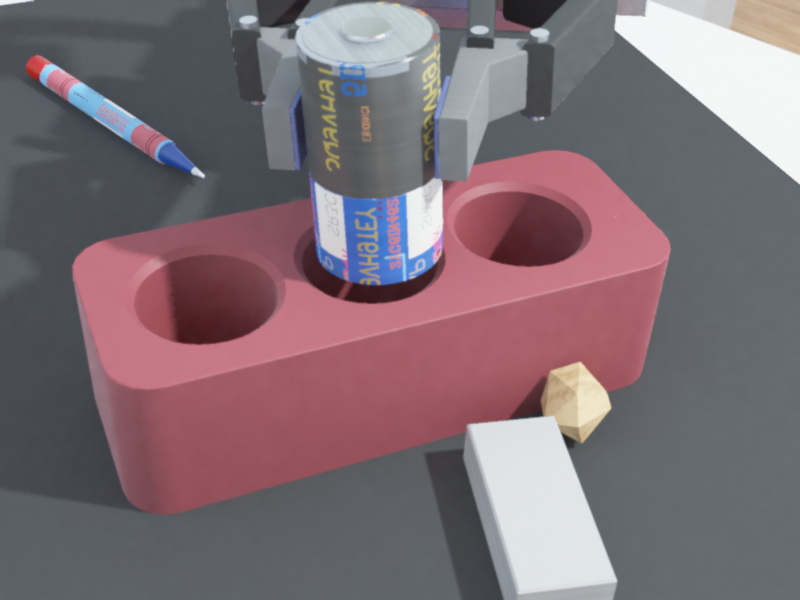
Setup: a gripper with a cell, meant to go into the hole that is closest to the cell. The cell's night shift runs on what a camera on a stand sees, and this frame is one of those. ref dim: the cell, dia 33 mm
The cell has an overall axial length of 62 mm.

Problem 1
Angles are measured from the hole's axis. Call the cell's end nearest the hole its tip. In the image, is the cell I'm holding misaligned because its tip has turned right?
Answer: Yes

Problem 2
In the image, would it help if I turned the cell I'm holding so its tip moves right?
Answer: No

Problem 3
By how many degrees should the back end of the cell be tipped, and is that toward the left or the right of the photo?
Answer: 4°, toward the right.

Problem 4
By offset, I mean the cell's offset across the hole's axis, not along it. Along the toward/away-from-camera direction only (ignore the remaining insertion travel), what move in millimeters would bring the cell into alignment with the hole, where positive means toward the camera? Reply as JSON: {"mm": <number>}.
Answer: {"mm": 0.7}

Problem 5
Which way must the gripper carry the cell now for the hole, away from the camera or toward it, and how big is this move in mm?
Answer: Toward the camera, 0.7 mm.

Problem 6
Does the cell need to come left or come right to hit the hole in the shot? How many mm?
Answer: Left, 2.5 mm

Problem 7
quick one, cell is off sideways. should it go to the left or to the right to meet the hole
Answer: to the left

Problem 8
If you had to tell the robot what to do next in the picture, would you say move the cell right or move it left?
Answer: I'd say move it left.
